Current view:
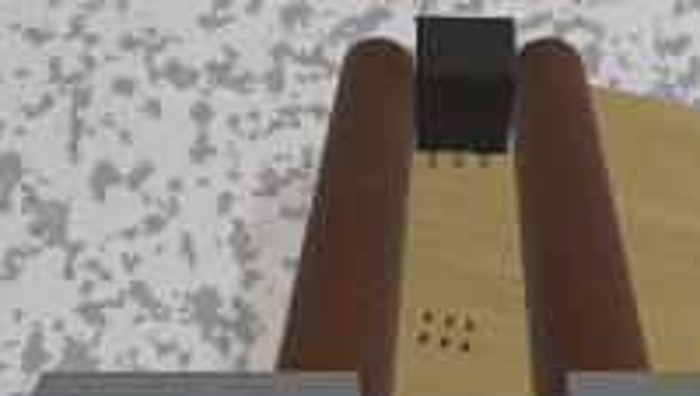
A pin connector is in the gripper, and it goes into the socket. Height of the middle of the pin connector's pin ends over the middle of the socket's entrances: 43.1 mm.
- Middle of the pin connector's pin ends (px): (458,151)
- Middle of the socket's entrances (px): (445,331)
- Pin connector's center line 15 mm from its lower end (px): (463,84)
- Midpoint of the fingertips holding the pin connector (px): (462,92)
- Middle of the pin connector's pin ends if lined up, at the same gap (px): (448,211)
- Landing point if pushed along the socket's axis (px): (453,281)

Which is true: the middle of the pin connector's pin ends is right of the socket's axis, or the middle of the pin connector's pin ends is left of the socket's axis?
Right

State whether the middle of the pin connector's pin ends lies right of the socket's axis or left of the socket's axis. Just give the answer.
Right

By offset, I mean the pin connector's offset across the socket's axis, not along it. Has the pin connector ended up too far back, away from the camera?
Yes

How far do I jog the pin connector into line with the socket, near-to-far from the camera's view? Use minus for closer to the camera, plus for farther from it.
-6.1 mm

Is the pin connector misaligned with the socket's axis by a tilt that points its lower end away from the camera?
No

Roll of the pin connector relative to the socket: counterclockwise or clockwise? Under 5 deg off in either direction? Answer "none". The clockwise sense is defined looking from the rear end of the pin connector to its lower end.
Counterclockwise

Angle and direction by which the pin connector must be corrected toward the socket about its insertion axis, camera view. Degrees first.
12° clockwise
